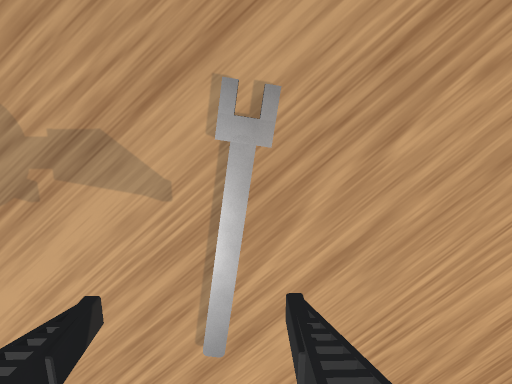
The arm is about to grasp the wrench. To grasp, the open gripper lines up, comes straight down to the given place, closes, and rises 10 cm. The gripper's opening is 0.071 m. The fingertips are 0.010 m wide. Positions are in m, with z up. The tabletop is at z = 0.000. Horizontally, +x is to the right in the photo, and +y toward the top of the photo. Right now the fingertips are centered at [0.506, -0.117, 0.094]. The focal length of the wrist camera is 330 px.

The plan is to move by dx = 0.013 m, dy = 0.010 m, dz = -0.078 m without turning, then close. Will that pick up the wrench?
No

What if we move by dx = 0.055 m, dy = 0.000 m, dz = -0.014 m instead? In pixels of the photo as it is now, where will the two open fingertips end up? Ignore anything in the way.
[245, 288] and [407, 286]

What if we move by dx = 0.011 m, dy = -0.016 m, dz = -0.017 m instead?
[148, 319] and [304, 316]

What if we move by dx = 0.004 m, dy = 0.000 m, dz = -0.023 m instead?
[132, 279] and [288, 278]
